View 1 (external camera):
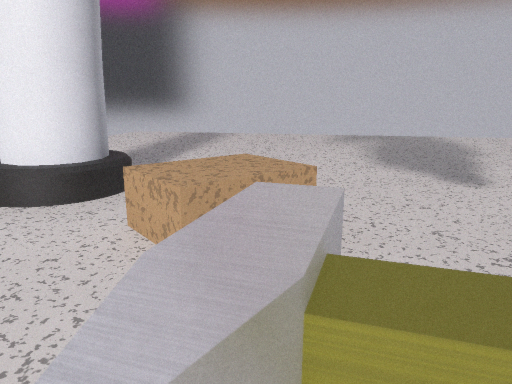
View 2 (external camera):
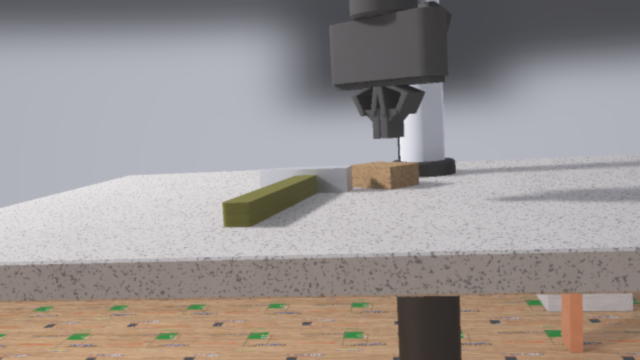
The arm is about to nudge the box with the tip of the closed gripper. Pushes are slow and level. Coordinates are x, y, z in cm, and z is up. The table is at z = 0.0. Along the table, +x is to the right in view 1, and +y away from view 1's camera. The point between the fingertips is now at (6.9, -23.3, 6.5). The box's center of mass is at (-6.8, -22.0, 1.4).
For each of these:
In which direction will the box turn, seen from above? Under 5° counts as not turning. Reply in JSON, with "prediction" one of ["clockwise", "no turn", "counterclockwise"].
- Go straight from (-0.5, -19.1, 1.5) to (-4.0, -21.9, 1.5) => {"prediction": "clockwise"}
